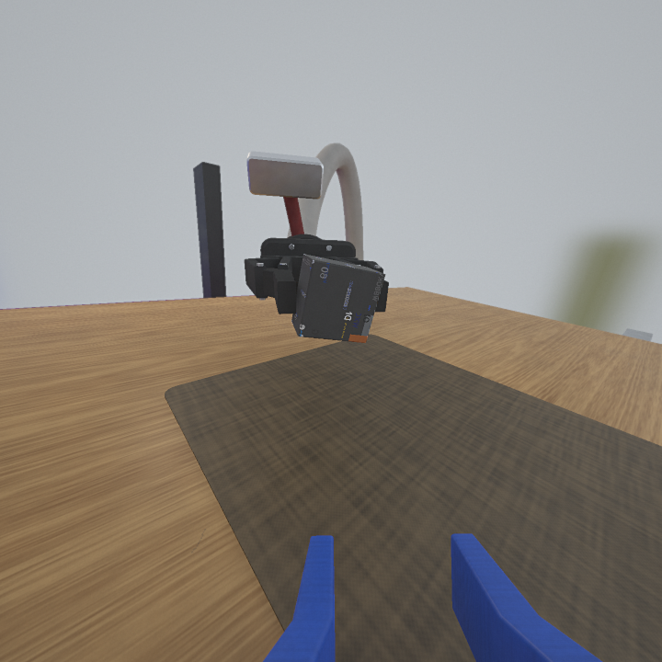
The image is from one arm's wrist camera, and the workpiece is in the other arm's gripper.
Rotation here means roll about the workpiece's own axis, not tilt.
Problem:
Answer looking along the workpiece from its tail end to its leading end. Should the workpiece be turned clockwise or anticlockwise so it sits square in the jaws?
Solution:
Clockwise

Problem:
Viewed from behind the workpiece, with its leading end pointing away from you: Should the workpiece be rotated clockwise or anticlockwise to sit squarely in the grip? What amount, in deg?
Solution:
10.3 degrees clockwise

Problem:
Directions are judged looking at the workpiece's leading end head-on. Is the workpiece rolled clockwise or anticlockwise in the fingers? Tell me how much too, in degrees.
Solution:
10.3 degrees clockwise

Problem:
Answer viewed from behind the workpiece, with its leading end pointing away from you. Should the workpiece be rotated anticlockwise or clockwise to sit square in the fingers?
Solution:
Clockwise
